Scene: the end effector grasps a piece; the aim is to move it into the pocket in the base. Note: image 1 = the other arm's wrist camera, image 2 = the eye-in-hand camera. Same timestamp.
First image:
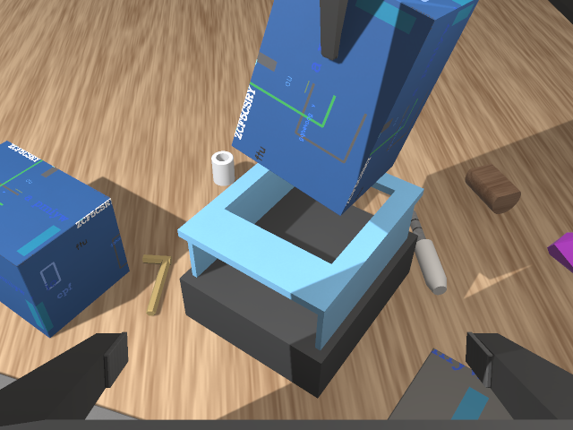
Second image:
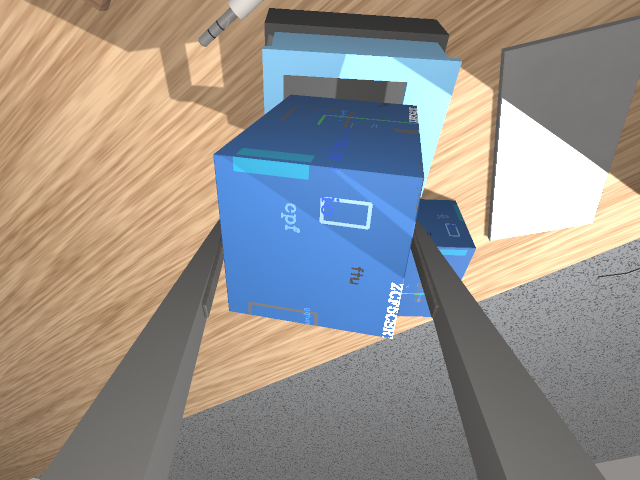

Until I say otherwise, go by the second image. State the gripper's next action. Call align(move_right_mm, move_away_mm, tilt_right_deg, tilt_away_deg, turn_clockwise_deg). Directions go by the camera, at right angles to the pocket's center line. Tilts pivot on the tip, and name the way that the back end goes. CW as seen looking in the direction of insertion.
align(-2.5, 1.9, 10, 14, 2)
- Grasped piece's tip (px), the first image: (316,156)
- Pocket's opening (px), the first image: (311,199)
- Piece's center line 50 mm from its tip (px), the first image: (355,62)
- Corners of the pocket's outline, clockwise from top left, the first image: (224,208), (295,147), (395,190), (331,264)
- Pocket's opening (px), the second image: (339,135)
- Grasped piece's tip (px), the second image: (347,160)
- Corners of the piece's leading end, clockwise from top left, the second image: (290,94), (416,105), (397,219), (290,205)
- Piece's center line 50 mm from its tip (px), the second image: (331,203)
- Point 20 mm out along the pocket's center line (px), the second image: (341,154)
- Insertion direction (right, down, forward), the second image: [-0.01, -0.69, 0.73]
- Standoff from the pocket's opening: 30 mm
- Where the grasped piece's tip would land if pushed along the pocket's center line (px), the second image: (343,131)
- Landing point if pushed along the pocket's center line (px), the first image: (313,203)
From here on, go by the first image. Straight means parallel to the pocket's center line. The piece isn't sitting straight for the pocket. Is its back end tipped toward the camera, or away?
Away
